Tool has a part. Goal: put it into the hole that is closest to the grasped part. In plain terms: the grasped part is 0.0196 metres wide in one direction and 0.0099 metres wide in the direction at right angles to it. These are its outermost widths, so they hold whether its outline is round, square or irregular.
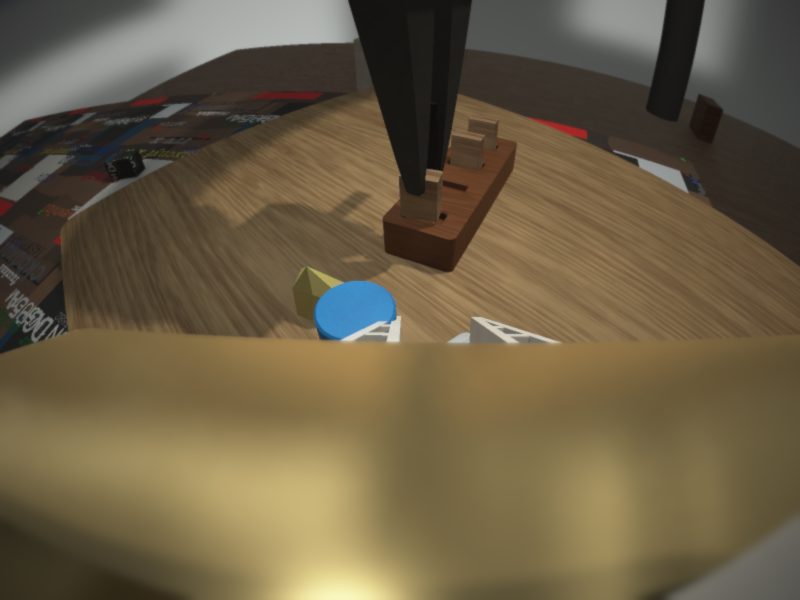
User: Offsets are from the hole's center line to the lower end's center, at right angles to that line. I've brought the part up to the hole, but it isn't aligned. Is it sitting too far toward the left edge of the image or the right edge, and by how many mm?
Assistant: The left edge, 1.7 mm
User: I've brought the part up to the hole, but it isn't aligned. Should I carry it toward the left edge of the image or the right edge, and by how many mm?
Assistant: The right edge, 1.7 mm
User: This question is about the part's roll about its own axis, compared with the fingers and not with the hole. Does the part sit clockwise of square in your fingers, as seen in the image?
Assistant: No
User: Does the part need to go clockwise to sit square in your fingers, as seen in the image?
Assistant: Yes
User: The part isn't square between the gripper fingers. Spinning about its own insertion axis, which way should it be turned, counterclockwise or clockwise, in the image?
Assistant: clockwise
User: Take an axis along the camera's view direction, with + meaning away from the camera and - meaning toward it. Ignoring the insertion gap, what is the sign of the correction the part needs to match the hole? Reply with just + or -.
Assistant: +
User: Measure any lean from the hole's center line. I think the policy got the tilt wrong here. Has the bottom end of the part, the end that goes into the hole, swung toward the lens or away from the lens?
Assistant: away
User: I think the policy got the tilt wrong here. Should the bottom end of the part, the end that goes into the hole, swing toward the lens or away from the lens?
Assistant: toward
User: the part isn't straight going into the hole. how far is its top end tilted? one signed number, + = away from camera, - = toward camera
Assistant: -5.0°
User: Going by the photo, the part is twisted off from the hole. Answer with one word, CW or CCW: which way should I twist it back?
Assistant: CW
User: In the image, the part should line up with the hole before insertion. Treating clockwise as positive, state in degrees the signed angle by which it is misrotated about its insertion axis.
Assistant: -8.5°
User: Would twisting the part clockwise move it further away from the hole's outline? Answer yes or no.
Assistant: No
